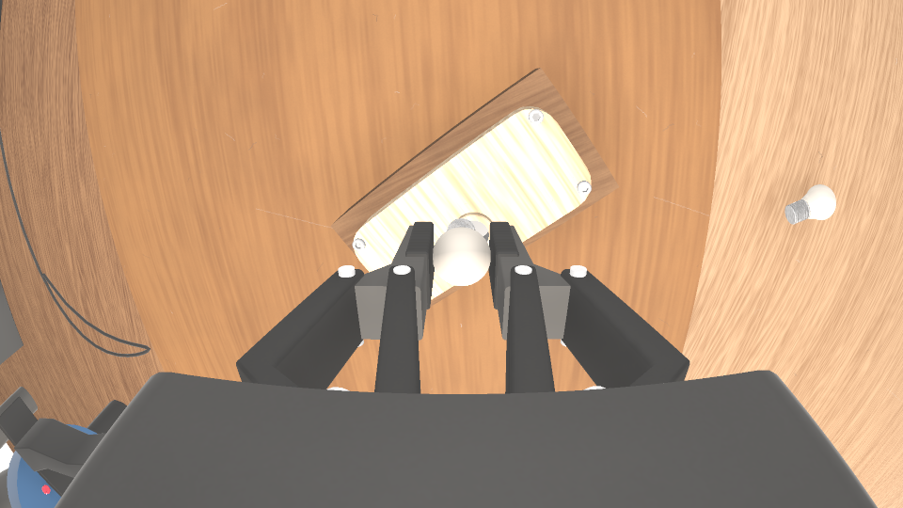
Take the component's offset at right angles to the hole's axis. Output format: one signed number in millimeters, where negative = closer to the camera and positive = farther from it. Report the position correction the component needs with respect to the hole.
1.0
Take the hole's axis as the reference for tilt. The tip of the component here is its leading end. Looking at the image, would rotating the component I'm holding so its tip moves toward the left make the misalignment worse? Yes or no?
Yes
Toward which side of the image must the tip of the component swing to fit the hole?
Right
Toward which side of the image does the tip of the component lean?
Left
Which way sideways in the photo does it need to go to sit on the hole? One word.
right
